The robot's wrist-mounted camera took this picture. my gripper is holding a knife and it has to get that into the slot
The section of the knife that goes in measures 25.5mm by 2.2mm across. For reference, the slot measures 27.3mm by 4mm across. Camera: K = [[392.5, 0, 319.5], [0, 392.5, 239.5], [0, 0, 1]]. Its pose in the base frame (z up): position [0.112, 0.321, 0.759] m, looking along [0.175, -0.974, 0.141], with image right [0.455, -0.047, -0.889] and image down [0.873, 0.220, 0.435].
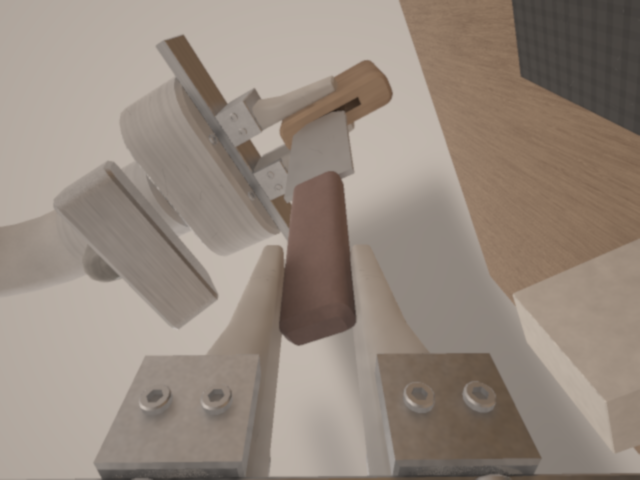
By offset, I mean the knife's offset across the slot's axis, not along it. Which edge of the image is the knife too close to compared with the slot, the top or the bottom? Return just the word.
bottom

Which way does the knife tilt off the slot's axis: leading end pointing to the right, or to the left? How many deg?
Right, 1°

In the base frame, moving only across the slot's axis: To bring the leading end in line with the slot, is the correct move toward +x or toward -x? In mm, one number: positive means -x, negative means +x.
-1.8

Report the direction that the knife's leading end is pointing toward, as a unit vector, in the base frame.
[-0.39, -0.91, -0.15]

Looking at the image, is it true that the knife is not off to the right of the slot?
Yes

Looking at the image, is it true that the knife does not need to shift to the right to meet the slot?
No

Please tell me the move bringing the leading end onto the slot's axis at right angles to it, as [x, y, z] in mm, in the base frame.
[1.8, 0.1, -6.5]

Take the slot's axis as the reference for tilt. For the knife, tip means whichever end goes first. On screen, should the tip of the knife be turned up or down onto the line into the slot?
down

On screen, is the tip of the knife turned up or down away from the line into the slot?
up

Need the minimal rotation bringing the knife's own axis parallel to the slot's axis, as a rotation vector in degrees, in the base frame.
[-3, 1, 5]

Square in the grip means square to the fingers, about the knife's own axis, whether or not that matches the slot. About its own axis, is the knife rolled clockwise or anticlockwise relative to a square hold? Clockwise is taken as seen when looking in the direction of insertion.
Anticlockwise
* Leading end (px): [319, 119]
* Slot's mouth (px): [333, 114]
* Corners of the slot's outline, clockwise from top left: [305, 125], [357, 96], [361, 104], [309, 132]
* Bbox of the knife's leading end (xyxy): [306, 112, 332, 126]
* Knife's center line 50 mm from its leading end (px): [318, 169]
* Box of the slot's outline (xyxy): [305, 96, 361, 132]
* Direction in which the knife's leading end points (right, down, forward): [0.00, -0.61, 0.80]
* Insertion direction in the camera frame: [-0.01, -0.52, 0.86]
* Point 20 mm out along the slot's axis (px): [335, 126]

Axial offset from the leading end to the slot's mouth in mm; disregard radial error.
Can't tell exactly from nearly end-on: roughly 0 to 20 mm. A side view would settle it.
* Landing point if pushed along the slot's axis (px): [319, 118]
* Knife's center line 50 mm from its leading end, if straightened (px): [320, 155]
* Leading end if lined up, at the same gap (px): [333, 116]
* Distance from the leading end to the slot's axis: 6.7 mm
